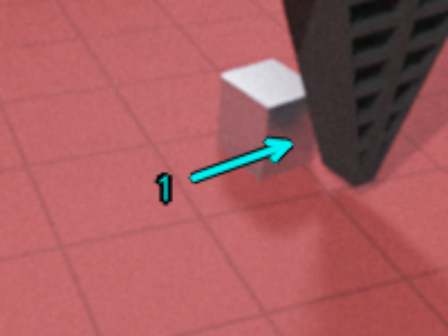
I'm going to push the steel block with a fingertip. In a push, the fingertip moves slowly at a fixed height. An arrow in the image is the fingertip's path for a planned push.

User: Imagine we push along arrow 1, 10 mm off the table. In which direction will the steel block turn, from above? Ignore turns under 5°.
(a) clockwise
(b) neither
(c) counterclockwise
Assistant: c
